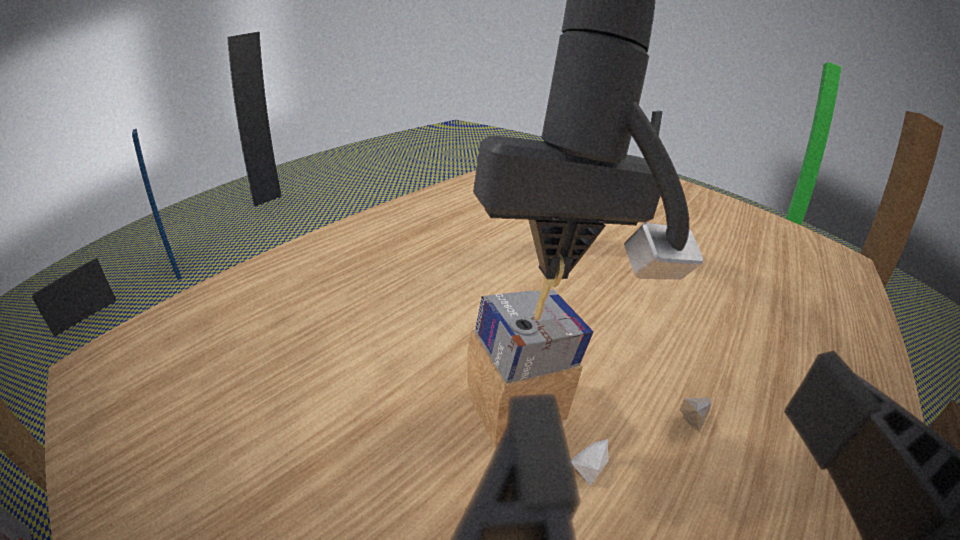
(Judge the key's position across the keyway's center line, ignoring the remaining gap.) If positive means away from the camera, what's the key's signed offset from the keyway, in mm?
-9.8 mm

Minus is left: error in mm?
8.3 mm

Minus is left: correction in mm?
-8.3 mm

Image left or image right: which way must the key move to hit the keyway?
Image left
